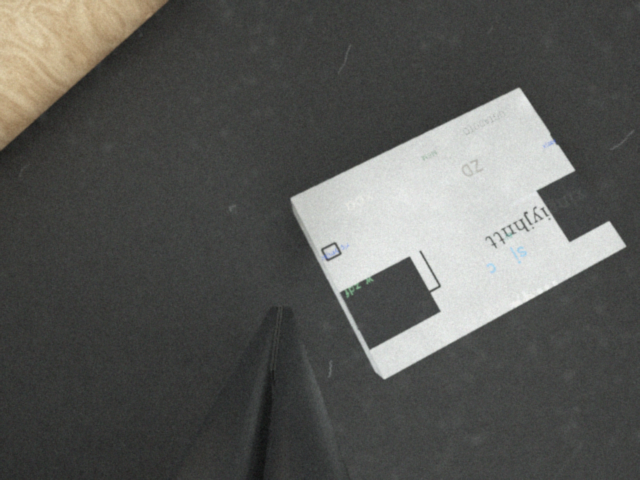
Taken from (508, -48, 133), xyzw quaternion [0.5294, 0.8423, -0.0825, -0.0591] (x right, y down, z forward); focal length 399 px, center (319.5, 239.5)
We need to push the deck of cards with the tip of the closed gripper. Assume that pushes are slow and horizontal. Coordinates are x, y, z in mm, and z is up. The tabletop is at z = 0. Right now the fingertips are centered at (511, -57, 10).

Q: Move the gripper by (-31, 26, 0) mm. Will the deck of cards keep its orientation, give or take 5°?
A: Yes

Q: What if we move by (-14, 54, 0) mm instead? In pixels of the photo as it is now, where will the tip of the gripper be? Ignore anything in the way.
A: (464, 354)

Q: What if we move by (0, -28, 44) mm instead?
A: (138, 254)

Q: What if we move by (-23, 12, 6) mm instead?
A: (352, 264)

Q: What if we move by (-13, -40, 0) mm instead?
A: (186, 222)
